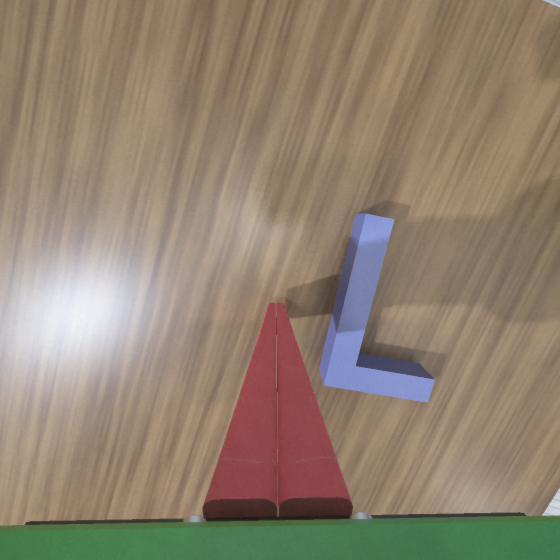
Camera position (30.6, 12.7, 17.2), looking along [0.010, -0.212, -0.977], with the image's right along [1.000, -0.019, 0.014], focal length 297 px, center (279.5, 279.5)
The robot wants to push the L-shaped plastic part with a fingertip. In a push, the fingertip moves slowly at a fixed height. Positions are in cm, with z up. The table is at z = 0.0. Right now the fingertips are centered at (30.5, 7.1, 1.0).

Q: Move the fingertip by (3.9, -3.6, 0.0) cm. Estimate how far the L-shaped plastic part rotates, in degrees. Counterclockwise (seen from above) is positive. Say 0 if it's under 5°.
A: 15

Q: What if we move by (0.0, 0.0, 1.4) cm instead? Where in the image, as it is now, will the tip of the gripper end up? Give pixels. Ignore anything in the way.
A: (276, 323)
